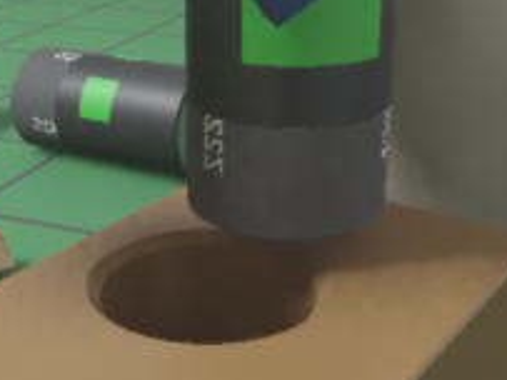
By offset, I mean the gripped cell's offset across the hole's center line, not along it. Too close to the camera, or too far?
Too far.

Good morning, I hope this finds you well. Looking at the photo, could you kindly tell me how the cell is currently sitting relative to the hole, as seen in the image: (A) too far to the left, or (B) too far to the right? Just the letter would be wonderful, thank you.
B
